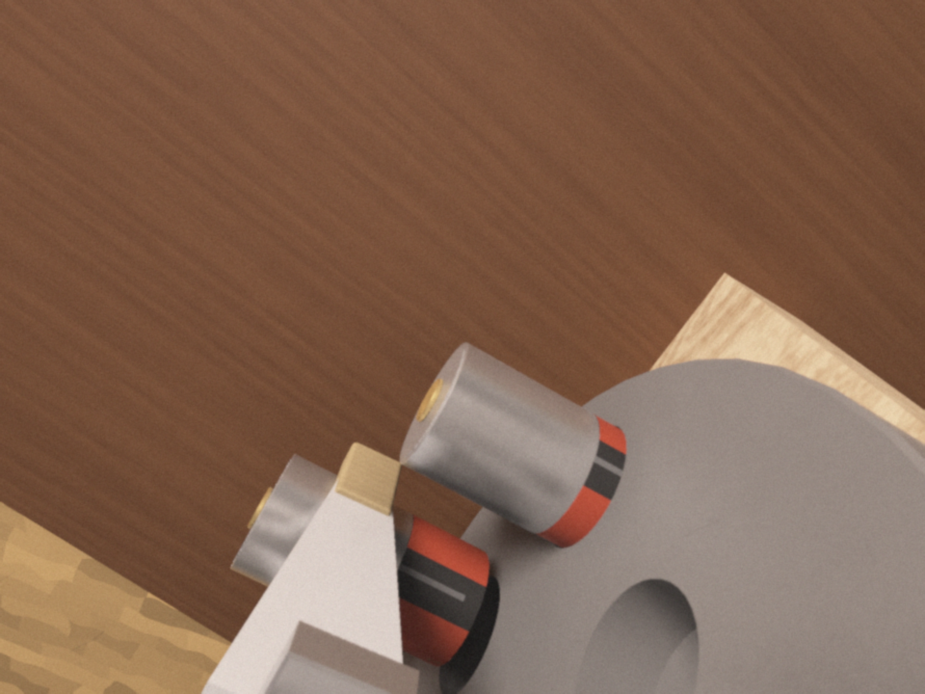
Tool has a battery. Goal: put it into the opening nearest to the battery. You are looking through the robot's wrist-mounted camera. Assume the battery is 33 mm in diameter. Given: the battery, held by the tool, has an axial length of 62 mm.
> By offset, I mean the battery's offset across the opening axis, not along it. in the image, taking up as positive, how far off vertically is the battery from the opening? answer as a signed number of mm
+5.3 mm
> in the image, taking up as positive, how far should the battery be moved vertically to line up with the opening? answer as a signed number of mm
-5.3 mm
